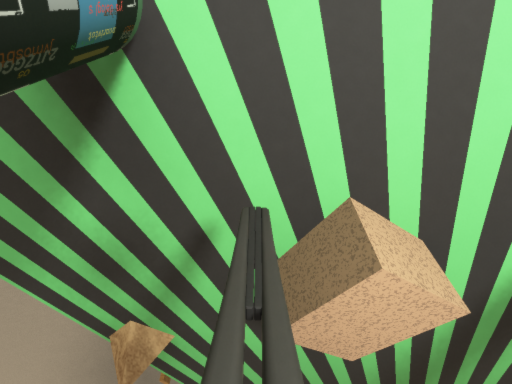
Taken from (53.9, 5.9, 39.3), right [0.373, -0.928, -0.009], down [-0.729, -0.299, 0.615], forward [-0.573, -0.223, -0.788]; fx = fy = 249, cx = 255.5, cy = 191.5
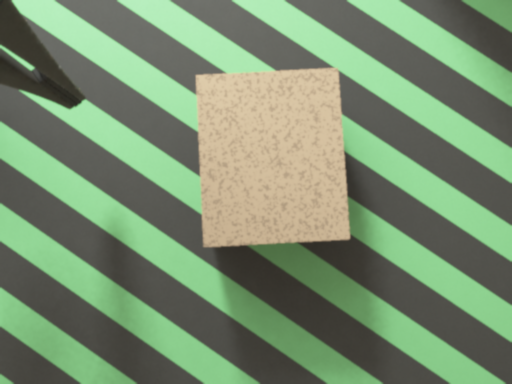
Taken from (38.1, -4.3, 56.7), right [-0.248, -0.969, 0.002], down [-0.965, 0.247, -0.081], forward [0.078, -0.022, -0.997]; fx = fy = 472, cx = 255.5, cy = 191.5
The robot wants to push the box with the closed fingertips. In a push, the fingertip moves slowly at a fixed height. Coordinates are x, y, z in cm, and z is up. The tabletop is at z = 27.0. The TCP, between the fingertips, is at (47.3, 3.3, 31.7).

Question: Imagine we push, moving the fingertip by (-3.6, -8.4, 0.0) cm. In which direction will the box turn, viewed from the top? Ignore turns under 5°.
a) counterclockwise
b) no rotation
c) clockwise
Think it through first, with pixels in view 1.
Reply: The push goes from (255, 212) to (368, 296).
In view 1, it goes mostly right.
The center of mass is at (351, 286). Projected to the push's height, it's at (360, 315).
The push's line passes above the center of mass.
Pushing right, above the center of mass, turns it clockwise.
Answer: c

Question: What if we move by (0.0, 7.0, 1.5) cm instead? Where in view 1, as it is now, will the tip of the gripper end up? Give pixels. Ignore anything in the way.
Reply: (39, 182)

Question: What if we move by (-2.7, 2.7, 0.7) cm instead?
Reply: (173, 248)

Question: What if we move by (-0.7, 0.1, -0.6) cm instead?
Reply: (247, 213)
